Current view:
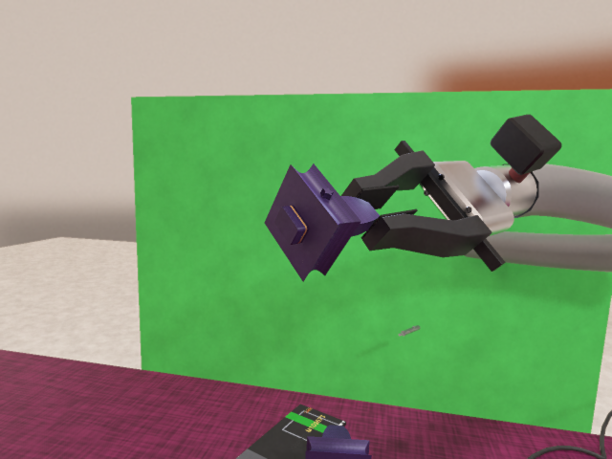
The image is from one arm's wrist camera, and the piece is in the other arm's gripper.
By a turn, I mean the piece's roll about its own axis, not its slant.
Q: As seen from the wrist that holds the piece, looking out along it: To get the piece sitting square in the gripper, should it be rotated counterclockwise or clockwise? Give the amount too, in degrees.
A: counterclockwise, 6°
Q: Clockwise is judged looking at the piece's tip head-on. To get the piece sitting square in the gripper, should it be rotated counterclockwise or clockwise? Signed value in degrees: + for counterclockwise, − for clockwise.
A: -6
